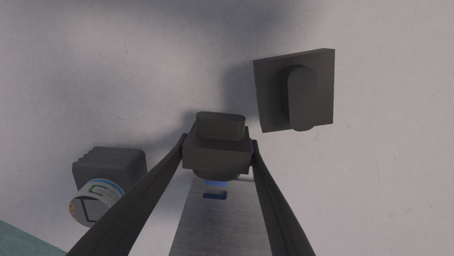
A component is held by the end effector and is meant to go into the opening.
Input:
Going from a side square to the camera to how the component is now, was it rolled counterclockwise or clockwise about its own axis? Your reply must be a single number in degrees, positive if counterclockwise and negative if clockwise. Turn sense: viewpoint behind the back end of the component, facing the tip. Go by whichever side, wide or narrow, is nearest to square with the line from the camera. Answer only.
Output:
-2
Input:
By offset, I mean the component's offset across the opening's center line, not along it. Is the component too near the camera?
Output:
No
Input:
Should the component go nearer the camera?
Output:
Yes
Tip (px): (215, 182)
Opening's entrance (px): (214, 193)
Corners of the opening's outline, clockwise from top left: (203, 188), (227, 190), (226, 200), (201, 197)
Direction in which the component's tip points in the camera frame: [-0.08, 0.92, 0.39]
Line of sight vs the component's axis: 52°
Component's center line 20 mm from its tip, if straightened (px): (217, 157)
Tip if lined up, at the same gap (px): (215, 183)
